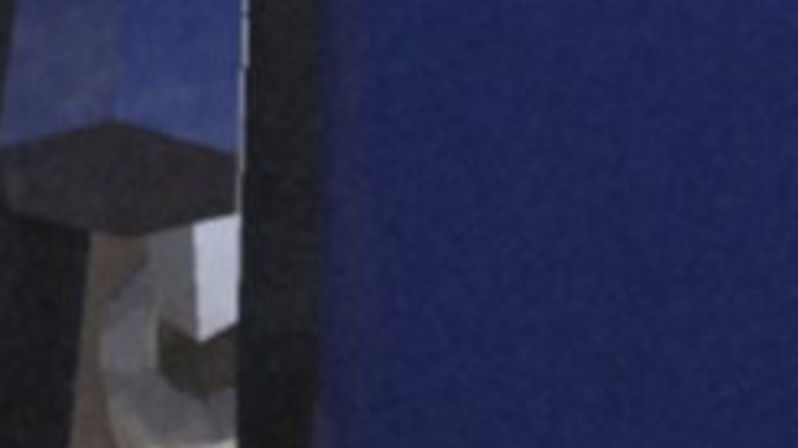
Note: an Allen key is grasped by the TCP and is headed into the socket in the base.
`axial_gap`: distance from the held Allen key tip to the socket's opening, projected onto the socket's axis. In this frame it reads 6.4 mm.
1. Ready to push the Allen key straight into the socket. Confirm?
Yes. It's lined up and straight, so slide it straight in.
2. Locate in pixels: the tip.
[202, 289]
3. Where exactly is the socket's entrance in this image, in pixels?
[203, 340]
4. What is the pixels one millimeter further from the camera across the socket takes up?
20.0
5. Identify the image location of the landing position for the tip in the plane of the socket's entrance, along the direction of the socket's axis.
[204, 338]
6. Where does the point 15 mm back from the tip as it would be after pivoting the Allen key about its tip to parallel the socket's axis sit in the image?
[196, 147]
